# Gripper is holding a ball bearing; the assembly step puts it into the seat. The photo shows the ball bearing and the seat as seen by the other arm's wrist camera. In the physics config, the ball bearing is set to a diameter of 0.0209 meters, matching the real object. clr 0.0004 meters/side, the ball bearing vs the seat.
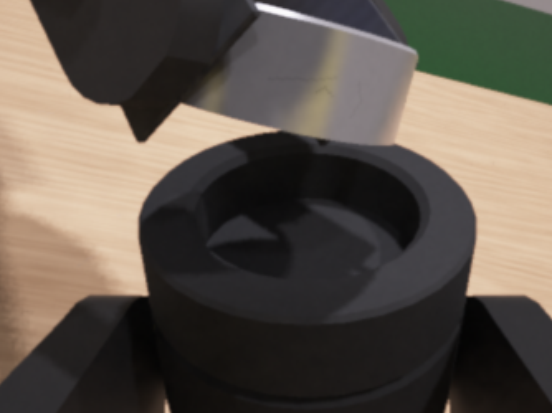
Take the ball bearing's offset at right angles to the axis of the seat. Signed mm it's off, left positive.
3 mm
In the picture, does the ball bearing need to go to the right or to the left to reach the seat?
It needs to go to the right.
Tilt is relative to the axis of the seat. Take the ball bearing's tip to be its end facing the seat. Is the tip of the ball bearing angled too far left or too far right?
Too far left
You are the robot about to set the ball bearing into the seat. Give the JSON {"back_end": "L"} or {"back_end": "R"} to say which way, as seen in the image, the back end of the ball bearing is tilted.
{"back_end": "R"}
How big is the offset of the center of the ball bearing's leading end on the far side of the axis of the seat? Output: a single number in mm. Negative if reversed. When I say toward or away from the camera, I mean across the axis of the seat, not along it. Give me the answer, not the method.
-4
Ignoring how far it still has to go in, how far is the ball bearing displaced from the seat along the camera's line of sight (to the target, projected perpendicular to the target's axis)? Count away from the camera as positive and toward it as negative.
-4 mm
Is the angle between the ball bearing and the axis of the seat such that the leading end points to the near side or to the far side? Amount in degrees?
17.7° to the near side
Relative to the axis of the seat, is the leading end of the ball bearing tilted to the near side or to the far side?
Near side
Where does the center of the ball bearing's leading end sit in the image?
[266, 108]
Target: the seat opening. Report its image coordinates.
[307, 198]
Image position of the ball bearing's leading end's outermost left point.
[136, 77]
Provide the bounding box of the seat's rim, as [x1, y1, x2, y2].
[193, 147, 421, 272]
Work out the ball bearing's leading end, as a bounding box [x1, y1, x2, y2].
[132, 77, 394, 145]
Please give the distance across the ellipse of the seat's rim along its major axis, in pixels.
228
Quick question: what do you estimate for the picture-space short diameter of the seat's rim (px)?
126
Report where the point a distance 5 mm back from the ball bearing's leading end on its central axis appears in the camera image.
[281, 46]
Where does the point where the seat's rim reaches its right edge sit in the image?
[418, 196]
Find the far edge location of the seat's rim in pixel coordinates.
[303, 146]
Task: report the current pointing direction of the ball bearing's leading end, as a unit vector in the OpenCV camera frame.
[-0.24, 0.96, 0.16]
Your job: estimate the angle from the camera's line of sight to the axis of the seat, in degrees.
57.2
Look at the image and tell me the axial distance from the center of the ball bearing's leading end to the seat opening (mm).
11
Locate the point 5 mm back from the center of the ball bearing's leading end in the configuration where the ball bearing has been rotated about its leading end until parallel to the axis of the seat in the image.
[264, 47]
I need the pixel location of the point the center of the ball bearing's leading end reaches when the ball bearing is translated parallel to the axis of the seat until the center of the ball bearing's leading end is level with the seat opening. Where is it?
[271, 225]
